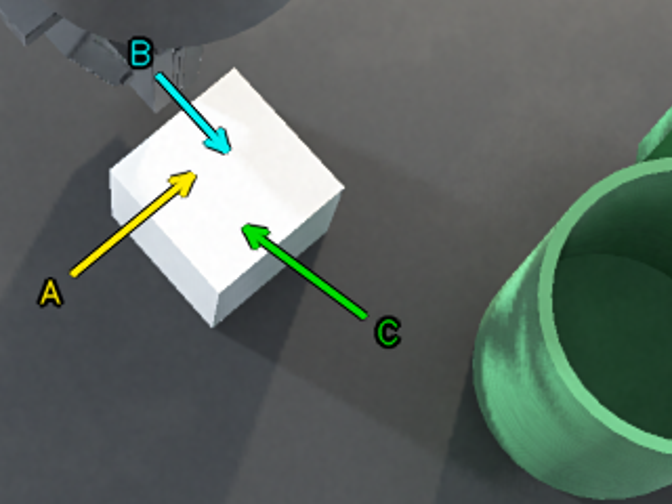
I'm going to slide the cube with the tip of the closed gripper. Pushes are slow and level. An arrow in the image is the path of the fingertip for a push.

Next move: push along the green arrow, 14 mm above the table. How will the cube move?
It slides along with almost no turn.
